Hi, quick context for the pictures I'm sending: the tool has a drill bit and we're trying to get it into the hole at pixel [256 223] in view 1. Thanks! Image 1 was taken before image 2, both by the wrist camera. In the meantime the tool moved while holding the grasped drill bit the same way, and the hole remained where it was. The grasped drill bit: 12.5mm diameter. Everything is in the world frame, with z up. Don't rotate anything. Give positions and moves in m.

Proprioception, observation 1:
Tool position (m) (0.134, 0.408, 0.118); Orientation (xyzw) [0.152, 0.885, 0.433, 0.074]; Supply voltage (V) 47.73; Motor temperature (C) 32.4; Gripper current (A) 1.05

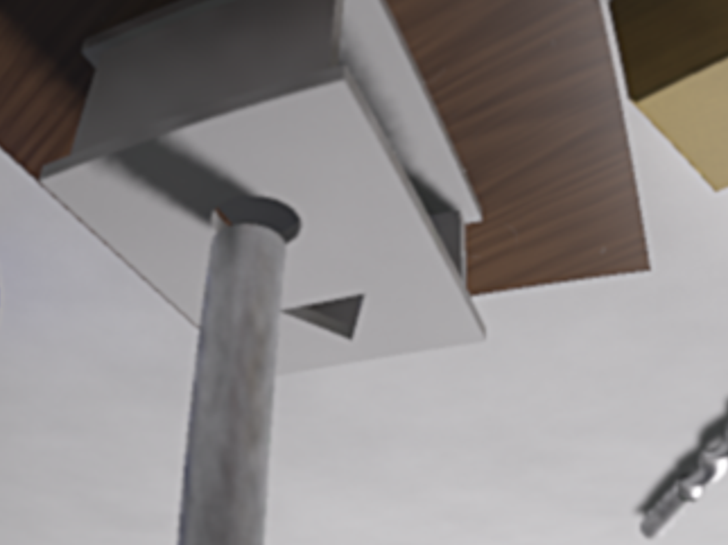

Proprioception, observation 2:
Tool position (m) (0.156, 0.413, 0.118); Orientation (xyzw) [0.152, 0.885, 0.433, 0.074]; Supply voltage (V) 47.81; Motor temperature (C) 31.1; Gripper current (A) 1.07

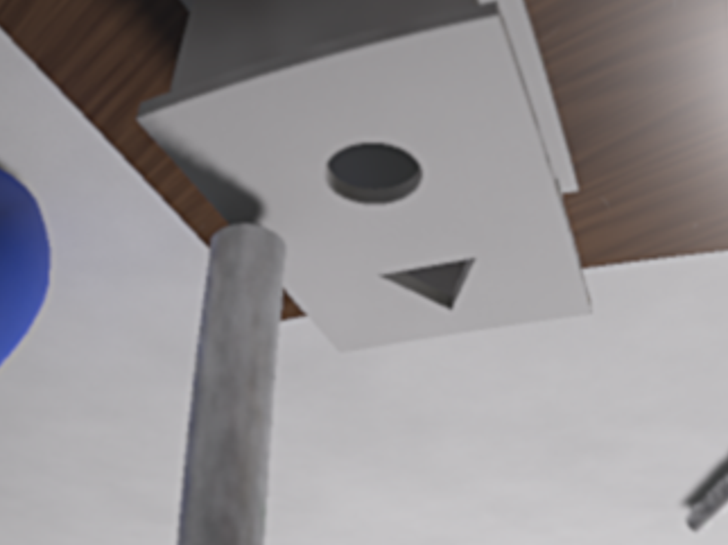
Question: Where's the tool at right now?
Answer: (0.156, 0.413, 0.118)
